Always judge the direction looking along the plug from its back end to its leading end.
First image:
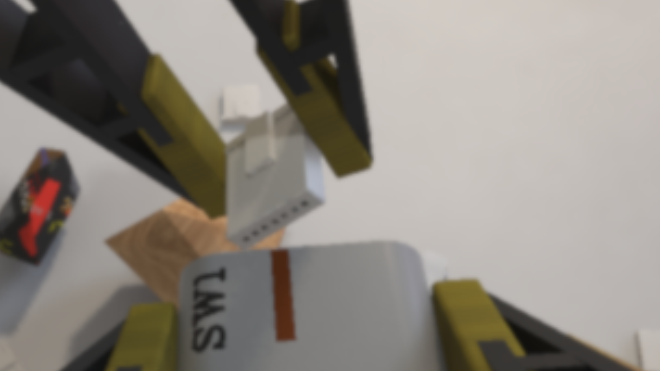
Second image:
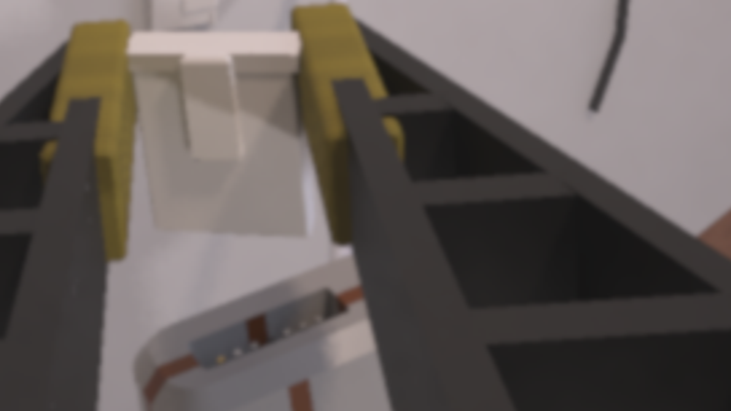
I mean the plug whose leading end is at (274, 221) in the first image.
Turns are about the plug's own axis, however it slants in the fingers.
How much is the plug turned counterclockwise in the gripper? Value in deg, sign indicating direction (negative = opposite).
-15.1
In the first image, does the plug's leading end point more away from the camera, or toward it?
toward
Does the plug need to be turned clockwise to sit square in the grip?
no
